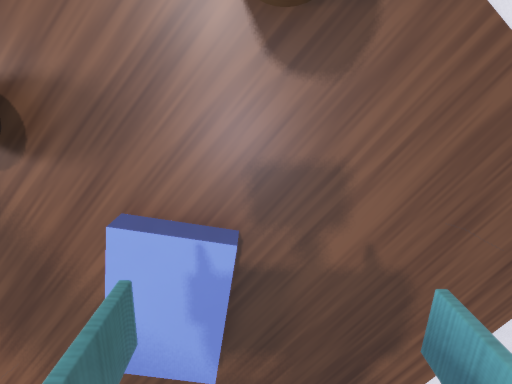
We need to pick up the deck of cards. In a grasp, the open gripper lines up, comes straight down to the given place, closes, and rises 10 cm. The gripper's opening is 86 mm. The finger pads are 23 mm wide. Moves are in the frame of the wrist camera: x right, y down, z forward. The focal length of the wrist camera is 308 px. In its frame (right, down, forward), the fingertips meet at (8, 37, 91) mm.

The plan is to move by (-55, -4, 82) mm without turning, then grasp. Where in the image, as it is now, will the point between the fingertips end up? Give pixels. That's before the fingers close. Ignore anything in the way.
(171, 249)

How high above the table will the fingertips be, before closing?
10 mm

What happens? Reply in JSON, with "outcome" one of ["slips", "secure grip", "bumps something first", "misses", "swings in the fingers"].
{"outcome": "secure grip"}
